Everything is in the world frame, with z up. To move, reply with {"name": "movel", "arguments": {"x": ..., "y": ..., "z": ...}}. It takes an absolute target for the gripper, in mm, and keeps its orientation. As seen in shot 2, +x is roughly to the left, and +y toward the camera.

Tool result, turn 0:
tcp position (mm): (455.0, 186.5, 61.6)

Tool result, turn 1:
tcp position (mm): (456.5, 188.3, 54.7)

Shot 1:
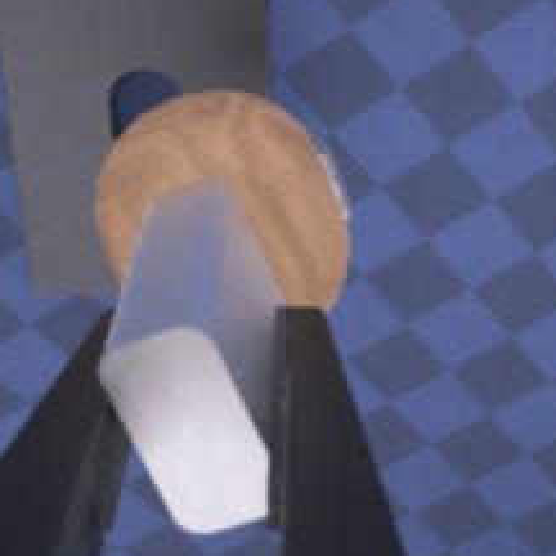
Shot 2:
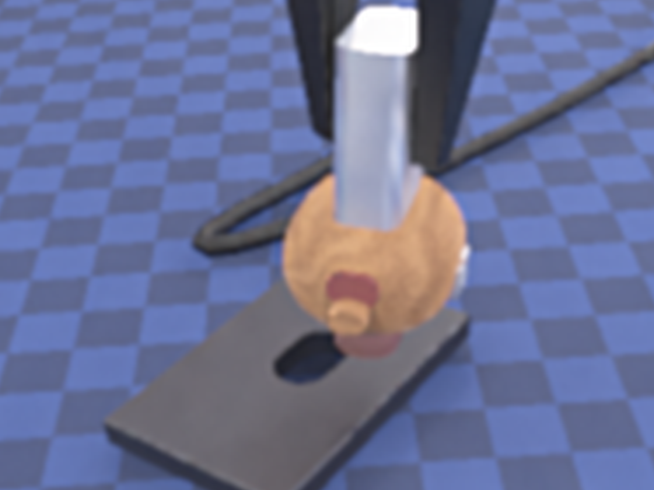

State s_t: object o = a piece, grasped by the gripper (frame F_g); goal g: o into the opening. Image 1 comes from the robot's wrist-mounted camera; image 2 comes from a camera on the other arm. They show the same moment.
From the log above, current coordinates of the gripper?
(456.5, 188.3, 54.7)

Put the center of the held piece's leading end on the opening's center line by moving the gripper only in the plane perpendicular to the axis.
{"name": "movel", "arguments": {"x": 468.4, "y": 180.2, "z": 54.7}}

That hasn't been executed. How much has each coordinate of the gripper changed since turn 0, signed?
(1.5, 1.8, -6.9)

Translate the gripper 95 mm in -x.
{"name": "movel", "arguments": {"x": 361.5, "y": 188.3, "z": 54.7}}
